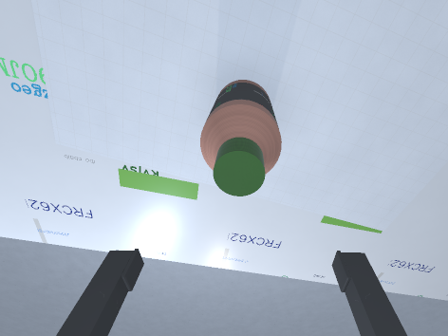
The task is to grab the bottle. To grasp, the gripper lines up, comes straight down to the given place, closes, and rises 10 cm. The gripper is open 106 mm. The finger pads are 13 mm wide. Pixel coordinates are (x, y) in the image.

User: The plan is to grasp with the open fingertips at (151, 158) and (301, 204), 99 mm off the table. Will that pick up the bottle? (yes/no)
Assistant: no
